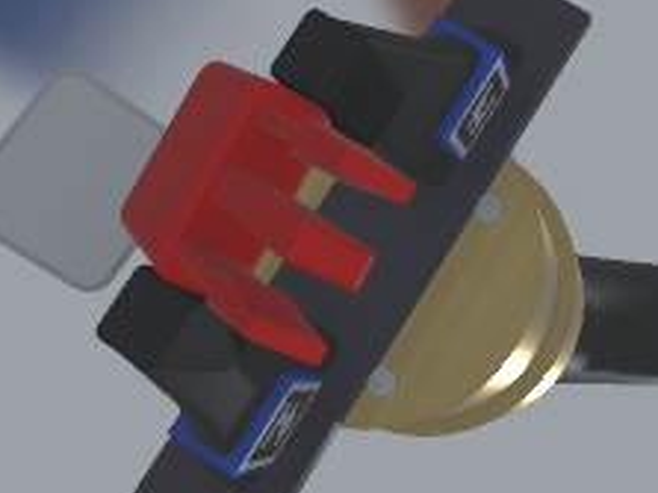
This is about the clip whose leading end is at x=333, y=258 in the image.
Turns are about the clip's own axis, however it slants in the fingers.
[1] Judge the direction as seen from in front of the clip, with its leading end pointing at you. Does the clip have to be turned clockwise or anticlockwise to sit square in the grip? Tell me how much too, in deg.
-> 4° clockwise

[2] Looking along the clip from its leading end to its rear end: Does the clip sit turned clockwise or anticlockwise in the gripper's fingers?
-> anticlockwise

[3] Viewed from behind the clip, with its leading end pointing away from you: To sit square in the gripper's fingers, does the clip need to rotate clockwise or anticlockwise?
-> anticlockwise
